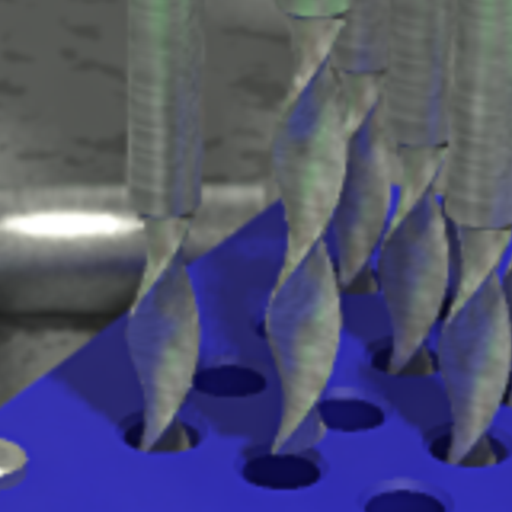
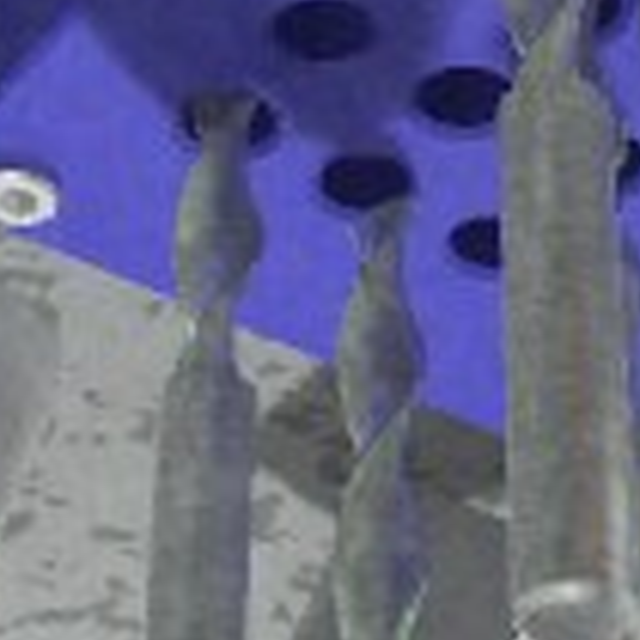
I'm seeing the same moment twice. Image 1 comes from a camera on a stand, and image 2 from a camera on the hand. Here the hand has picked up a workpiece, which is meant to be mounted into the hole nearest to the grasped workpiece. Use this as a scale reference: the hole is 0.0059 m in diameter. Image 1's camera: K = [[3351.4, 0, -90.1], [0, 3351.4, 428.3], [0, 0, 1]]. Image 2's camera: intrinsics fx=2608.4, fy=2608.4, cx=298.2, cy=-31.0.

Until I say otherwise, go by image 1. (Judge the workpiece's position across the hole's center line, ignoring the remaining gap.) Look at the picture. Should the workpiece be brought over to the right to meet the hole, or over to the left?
left
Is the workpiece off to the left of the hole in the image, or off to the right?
It's off to the right.
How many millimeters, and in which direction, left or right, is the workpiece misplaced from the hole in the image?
1.2 mm, right
